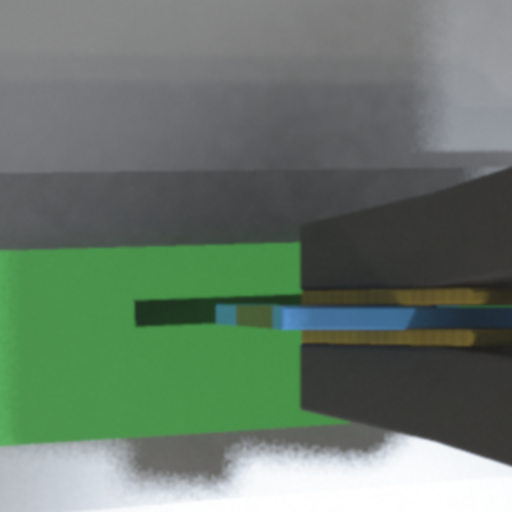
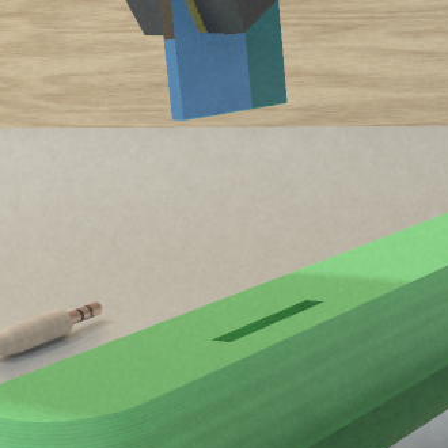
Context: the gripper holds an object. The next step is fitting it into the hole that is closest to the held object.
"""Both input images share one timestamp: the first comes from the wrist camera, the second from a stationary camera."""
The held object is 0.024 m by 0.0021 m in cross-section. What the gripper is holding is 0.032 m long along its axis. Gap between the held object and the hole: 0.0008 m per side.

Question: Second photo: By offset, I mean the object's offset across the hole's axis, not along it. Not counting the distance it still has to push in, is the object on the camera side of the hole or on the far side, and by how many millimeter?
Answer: On the camera side, 2.6 mm.
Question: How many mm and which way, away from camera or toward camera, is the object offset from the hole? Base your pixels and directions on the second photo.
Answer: 2.6 mm toward the camera.
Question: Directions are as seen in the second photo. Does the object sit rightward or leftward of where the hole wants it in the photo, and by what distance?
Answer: Leftward, 3.0 mm
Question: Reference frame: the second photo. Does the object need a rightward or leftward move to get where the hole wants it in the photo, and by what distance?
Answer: Rightward, 3.0 mm
